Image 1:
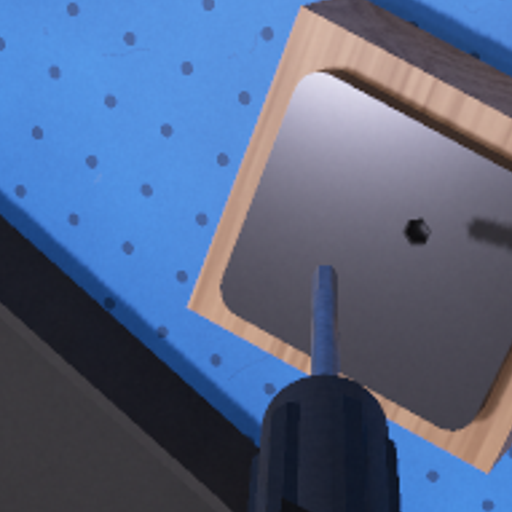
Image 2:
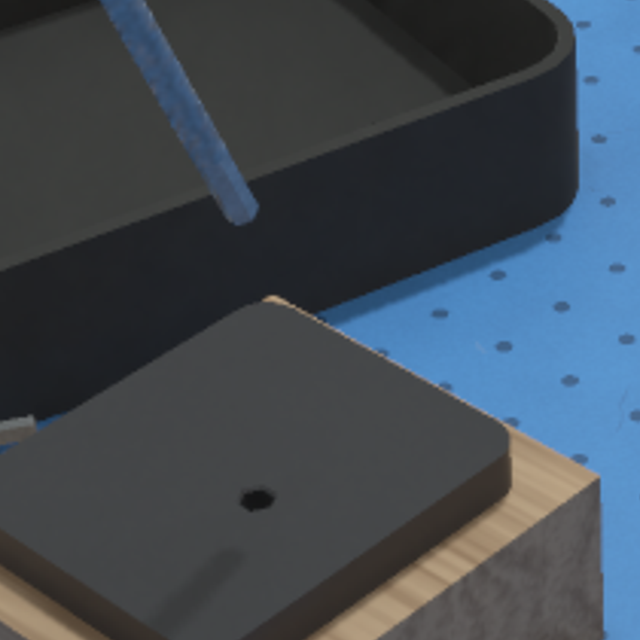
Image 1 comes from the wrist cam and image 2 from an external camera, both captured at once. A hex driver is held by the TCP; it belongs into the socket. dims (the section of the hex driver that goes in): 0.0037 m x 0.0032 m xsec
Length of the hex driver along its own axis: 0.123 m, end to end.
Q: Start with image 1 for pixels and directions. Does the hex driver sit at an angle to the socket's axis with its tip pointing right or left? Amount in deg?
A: Left, 19.4 degrees

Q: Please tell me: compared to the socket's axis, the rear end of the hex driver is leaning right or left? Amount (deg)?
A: Right, 19.4 degrees
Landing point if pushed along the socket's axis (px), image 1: (401, 225)
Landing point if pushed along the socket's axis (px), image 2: (274, 485)

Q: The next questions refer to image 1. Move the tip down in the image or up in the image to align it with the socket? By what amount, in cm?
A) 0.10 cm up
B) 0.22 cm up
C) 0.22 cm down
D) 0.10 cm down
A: D

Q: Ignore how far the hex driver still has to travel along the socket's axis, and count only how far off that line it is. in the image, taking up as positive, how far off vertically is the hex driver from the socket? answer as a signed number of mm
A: +1.0 mm
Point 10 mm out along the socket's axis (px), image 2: (248, 429)
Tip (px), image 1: (324, 274)

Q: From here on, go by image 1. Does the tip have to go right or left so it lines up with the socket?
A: Right

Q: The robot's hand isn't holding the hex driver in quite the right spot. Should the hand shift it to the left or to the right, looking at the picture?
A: It should shift it to the right.
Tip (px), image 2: (243, 213)
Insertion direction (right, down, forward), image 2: [0.00, 0.78, 0.62]
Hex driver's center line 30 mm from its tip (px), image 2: (135, 24)
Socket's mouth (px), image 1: (416, 232)
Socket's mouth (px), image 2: (256, 498)
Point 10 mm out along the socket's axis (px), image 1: (398, 244)

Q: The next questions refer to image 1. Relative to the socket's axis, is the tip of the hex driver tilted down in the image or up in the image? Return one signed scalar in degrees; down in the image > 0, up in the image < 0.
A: -8.0

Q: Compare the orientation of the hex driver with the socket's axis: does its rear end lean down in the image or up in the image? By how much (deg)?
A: Down, 8.0 degrees

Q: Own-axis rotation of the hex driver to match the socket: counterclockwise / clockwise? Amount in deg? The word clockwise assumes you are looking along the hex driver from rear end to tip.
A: Can't tell exactly from this view: somewhere between 1.0 degrees clockwise and 28.0 degrees counterclockwise. I'd look again from closer, or from another side.
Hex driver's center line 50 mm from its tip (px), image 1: (324, 423)

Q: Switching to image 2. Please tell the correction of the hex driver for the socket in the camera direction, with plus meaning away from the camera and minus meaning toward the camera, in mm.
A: -2.0 mm

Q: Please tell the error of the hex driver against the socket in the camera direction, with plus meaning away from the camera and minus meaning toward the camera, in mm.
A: +2.0 mm
